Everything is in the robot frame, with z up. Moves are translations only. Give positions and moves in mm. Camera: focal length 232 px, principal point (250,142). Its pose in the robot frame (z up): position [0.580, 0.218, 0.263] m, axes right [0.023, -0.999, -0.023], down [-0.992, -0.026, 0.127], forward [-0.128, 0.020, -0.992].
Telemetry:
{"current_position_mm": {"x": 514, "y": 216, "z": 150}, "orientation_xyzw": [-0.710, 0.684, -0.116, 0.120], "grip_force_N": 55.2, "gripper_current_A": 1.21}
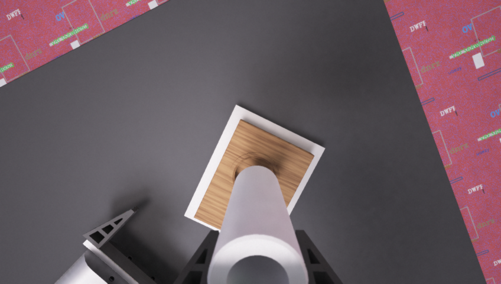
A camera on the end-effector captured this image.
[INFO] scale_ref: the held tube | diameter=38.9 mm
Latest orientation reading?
[-0.710, 0.684, -0.116, 0.120]
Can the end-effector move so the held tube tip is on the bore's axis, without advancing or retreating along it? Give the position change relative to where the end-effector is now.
{"x": 1, "y": 2, "z": 0}
